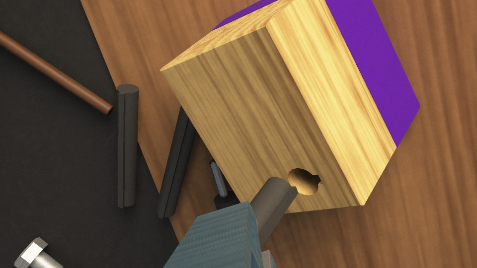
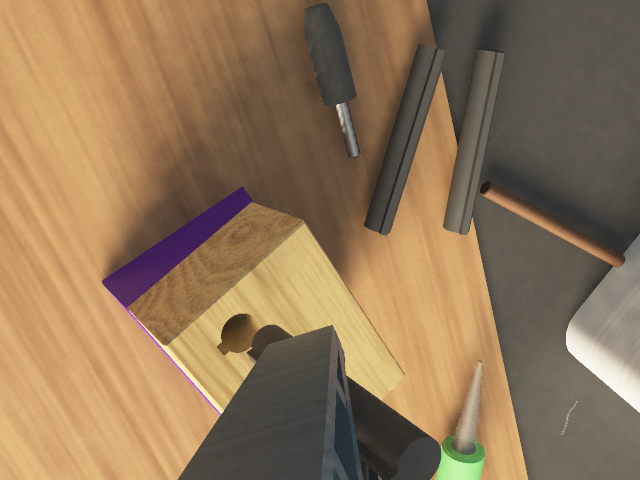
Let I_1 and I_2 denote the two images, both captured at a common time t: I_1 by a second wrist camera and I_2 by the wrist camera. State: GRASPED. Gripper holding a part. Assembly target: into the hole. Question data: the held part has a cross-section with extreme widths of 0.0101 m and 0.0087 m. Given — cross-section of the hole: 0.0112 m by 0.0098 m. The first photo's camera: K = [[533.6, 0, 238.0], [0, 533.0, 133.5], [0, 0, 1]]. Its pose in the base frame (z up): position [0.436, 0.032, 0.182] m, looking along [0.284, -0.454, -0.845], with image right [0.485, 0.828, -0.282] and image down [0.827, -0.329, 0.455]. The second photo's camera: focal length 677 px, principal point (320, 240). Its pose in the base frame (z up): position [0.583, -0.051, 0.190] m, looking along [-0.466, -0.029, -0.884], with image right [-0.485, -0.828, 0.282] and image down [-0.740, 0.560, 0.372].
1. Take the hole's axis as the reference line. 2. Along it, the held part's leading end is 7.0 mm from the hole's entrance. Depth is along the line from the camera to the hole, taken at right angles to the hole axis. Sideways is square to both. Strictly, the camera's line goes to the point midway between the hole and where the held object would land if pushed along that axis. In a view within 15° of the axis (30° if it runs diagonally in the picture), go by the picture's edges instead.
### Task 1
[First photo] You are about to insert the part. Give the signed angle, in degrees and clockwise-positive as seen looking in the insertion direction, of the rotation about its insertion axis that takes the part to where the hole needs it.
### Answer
-10.7°

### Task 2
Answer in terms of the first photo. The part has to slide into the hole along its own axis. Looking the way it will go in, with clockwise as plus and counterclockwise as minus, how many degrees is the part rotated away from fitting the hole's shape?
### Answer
+10.7°
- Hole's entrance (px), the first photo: (302, 181)
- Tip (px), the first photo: (279, 189)
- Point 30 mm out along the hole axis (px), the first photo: (252, 251)
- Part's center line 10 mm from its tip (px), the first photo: (263, 211)
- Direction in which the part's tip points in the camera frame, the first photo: [0.49, -0.53, 0.69]
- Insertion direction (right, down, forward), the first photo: [0.51, -0.53, 0.68]
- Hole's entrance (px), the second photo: (240, 333)
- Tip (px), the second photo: (269, 342)
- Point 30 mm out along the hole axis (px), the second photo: (302, 379)
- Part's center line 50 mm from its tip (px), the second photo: (394, 442)
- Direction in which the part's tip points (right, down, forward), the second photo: [-0.49, -0.21, 0.85]
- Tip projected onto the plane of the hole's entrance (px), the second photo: (256, 333)
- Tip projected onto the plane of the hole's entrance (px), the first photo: (290, 175)

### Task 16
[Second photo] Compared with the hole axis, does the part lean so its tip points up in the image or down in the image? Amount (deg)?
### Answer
Up, 1.5°
